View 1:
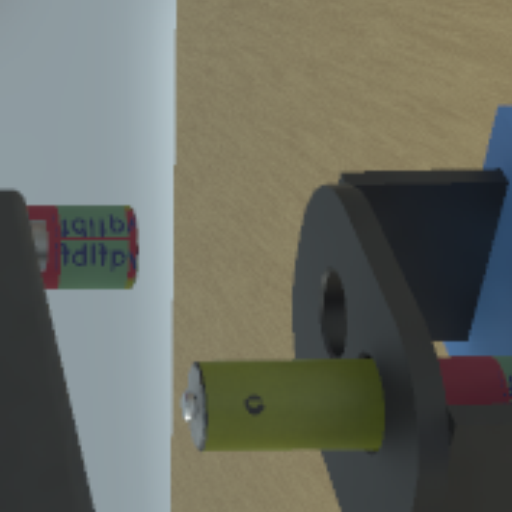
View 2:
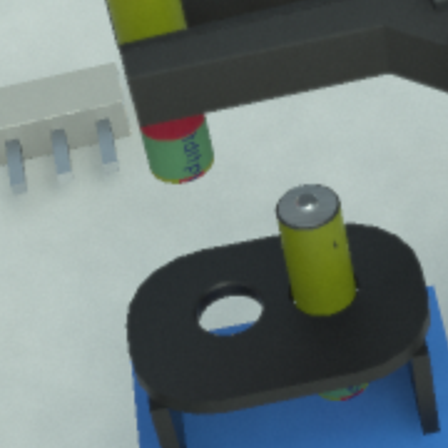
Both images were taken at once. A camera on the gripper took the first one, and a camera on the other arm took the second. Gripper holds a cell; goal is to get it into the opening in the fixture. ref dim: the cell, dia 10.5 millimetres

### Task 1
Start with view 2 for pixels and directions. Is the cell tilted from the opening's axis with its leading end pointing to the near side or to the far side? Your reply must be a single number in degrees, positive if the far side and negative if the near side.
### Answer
-1.7

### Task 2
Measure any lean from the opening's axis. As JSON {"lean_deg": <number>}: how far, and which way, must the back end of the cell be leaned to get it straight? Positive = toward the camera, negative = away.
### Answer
{"lean_deg": 1.7}

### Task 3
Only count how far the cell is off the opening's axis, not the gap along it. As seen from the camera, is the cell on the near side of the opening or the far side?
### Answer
far
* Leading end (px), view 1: x=132, y=246
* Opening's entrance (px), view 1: x=332, y=313
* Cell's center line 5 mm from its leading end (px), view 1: x=92, y=246
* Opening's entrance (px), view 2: x=228, y=307
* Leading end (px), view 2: x=182, y=163
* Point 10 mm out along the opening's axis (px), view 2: x=218, y=267
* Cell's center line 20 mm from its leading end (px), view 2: x=159, y=67
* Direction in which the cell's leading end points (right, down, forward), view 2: [0.06, 0.73, 0.68]
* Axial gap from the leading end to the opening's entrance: 25.4 mm
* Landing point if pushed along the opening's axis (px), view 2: x=209, y=269
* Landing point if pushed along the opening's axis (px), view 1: x=338, y=242

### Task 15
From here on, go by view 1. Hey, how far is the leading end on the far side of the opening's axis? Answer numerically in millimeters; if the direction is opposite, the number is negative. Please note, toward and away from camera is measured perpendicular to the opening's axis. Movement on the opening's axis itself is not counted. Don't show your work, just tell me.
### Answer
-4.2
